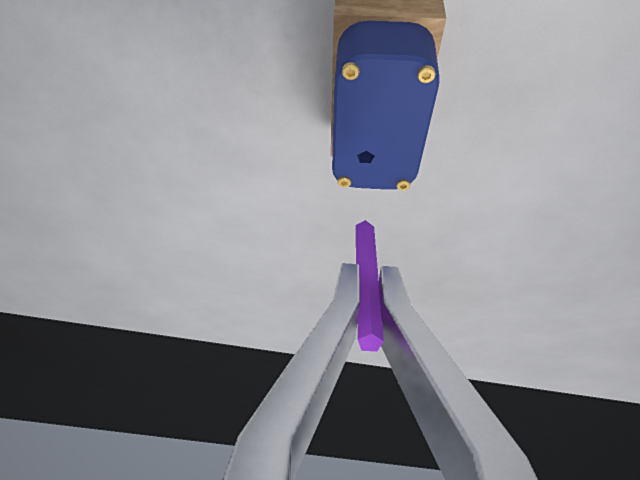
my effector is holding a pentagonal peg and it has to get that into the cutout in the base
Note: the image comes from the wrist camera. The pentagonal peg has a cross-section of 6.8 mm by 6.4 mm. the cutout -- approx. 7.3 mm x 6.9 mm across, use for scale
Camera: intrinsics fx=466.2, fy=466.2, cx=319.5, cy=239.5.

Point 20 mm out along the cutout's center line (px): (365, 194)
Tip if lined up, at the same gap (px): (364, 228)
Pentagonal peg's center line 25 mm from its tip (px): (366, 270)
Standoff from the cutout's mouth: 36.3 mm
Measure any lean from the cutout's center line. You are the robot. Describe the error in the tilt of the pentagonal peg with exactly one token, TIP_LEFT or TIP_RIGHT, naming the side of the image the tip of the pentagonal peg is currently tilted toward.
TIP_LEFT
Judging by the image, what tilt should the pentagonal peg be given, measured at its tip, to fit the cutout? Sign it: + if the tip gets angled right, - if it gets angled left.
2°
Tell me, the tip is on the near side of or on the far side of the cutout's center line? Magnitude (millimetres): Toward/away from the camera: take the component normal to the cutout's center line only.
0.0 mm
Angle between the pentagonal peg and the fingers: 0 degrees
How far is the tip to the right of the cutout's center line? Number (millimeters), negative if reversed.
0.0
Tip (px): (364, 228)
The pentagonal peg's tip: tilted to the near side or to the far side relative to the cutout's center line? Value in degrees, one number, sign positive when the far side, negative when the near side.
+20
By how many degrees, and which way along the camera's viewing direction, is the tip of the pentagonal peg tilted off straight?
20° away from the camera
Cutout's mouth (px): (365, 157)
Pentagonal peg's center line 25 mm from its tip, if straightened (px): (363, 288)
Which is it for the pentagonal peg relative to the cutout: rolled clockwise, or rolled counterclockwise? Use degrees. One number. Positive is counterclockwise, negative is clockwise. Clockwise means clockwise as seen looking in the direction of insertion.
-2
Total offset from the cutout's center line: 0.0 mm
